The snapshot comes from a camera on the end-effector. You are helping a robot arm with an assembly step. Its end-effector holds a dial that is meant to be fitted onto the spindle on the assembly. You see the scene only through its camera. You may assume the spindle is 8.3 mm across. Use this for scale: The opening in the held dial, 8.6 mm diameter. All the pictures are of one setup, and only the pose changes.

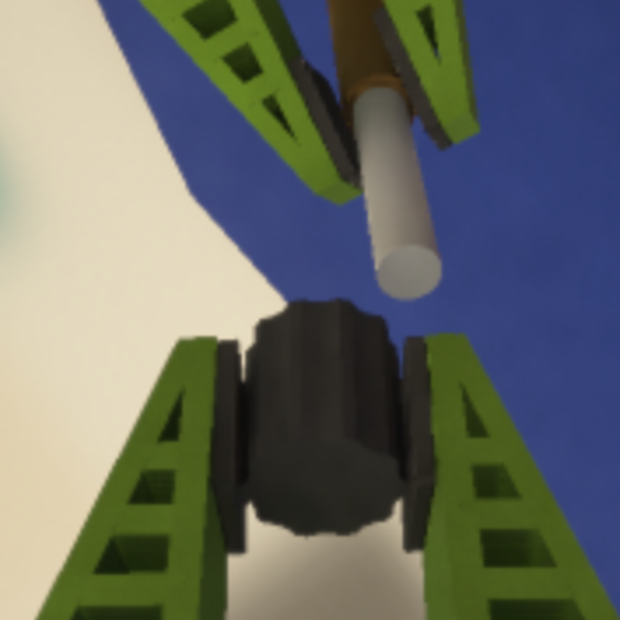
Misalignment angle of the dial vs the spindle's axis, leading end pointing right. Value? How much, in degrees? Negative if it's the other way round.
3

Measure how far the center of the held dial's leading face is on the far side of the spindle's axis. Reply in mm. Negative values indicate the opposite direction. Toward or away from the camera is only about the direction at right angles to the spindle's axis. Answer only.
1

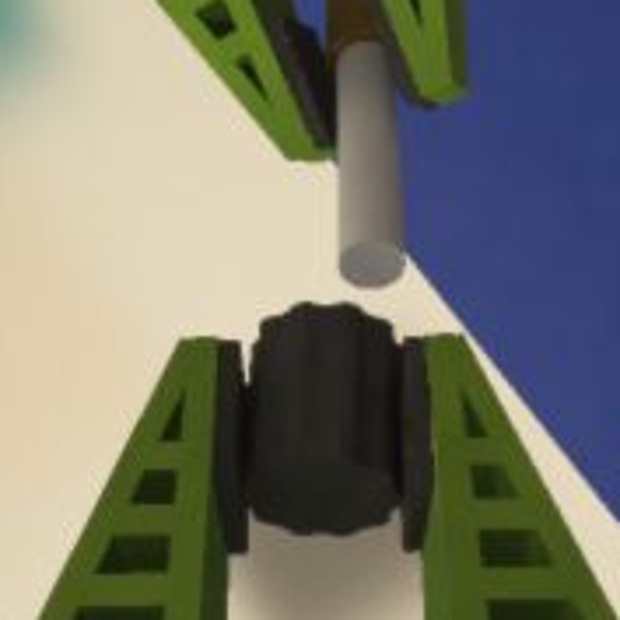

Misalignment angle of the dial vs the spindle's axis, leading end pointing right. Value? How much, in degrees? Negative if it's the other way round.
2

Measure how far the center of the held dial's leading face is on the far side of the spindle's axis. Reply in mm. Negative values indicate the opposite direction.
4

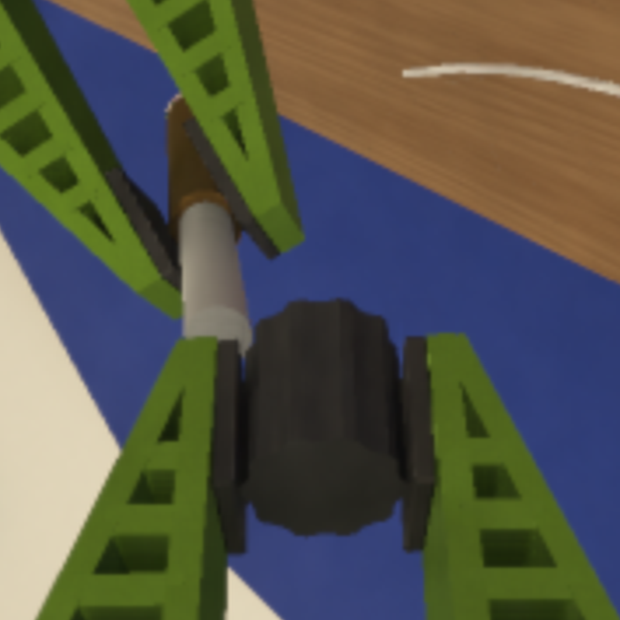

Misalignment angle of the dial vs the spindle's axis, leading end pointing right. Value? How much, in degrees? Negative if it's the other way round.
10

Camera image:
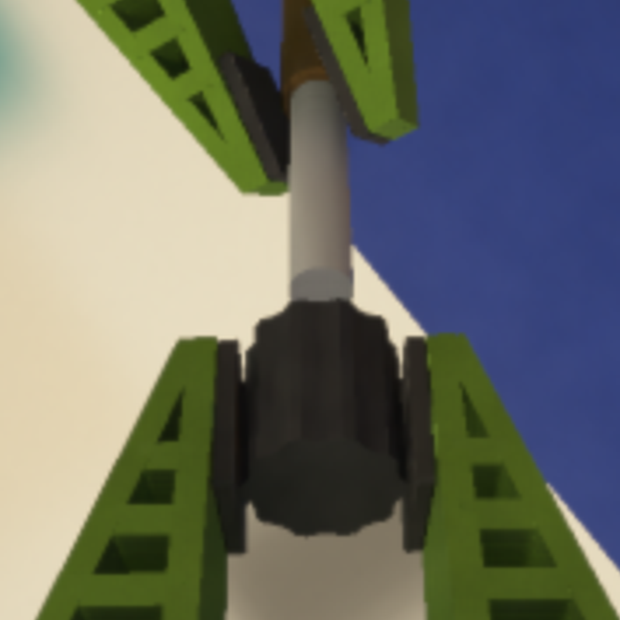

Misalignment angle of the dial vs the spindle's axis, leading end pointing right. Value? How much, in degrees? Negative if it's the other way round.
0

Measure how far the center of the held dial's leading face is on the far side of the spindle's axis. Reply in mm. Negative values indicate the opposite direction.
0
